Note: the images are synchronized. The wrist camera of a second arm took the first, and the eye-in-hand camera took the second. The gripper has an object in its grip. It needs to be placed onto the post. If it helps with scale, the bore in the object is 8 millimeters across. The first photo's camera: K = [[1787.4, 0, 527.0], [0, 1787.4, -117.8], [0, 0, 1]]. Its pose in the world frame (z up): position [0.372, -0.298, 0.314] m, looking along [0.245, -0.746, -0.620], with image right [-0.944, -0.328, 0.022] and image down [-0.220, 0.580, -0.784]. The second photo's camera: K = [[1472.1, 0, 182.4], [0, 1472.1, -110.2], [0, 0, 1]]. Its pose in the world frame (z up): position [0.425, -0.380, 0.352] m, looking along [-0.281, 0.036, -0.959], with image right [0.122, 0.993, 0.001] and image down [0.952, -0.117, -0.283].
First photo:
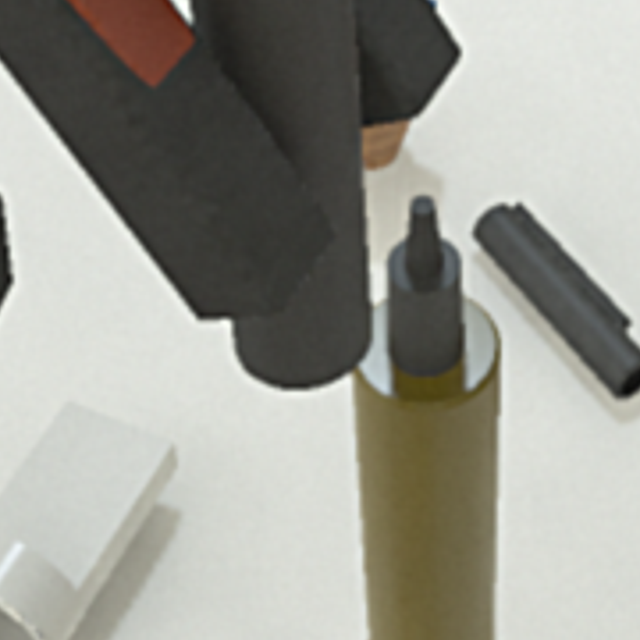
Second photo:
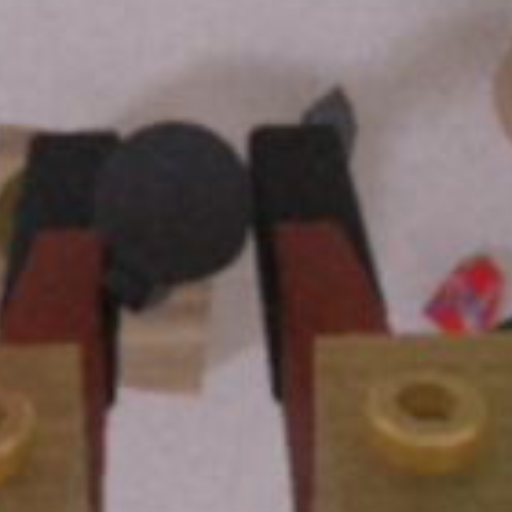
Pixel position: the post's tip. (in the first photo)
[422, 204]

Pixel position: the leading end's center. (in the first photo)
[303, 337]

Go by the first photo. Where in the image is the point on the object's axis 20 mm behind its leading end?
[286, 152]

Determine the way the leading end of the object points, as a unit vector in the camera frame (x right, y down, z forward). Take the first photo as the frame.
[-0.01, 0.82, 0.58]

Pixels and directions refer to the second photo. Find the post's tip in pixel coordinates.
[34, 208]

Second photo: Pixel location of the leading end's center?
[197, 222]

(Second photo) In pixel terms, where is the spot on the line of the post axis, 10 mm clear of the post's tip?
[25, 200]

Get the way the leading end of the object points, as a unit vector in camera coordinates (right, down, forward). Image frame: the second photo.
[0.04, 0.25, 0.97]

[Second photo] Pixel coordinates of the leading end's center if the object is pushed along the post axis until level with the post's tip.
[197, 222]

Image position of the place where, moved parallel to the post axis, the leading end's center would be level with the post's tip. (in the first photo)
[304, 340]

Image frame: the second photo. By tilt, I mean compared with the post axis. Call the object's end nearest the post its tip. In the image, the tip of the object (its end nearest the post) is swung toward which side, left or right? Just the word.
right

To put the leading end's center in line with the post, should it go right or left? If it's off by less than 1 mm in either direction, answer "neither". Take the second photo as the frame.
left

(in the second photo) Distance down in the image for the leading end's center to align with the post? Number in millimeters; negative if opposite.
-1.5

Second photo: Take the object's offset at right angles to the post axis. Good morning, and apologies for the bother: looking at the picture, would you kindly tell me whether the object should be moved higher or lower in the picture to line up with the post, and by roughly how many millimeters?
Higher, by 1.5 mm

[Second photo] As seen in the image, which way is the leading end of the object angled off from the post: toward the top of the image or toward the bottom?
top

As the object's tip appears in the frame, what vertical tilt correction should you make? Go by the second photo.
Tip tilted down

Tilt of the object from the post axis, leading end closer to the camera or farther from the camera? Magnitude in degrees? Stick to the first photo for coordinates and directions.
3° closer
